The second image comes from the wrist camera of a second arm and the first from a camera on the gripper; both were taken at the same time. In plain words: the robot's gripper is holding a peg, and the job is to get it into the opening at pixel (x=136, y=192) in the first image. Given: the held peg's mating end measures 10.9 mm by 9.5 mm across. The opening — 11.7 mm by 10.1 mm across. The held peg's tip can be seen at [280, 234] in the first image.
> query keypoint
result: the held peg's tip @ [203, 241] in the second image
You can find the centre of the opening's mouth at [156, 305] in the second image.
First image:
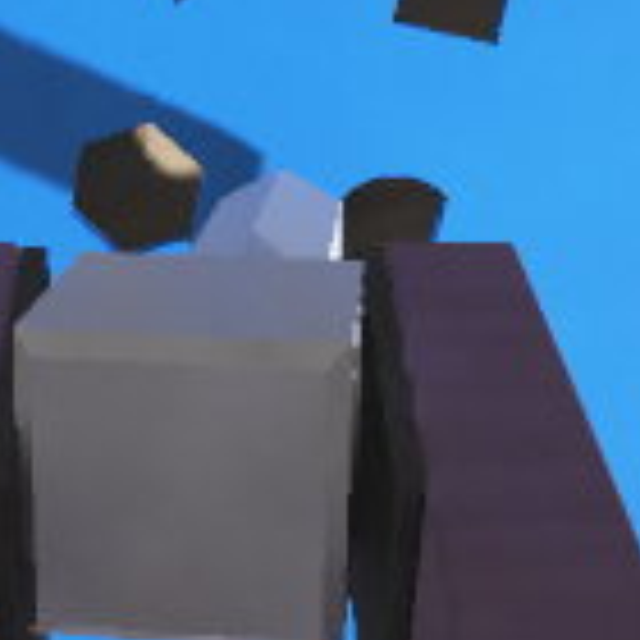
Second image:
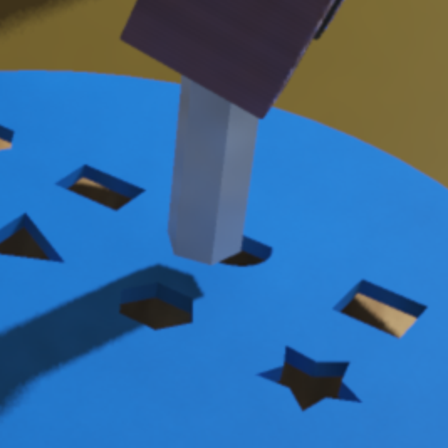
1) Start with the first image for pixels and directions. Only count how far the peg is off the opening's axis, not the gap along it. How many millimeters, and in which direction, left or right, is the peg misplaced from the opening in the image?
12 mm, right
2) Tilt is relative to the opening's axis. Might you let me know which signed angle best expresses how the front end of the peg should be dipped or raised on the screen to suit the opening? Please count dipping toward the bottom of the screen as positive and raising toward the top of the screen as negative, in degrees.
-2°
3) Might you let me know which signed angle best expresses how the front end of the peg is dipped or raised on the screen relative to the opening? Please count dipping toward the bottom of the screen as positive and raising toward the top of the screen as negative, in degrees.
+2°
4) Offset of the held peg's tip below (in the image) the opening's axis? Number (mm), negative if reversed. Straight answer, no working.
2
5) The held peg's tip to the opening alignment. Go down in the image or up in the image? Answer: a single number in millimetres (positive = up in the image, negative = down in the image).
2
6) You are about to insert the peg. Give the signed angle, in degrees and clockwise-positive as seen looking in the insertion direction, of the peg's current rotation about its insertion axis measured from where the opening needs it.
-12°
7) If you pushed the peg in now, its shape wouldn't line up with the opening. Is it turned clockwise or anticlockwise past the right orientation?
It's turned anticlockwise past it.
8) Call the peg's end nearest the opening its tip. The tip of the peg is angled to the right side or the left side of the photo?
It is angled to the right side.
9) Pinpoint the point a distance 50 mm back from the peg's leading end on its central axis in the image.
[194, 459]
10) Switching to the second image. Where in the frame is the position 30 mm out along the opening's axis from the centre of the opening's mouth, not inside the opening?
[189, 114]
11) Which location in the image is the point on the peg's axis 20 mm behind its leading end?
[217, 124]
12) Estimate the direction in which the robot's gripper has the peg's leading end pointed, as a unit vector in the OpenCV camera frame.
[0.03, 0.76, 0.65]
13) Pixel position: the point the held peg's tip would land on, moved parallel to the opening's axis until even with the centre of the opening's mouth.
[198, 270]
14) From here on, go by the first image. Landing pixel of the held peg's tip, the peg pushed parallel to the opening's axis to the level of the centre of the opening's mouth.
[278, 219]
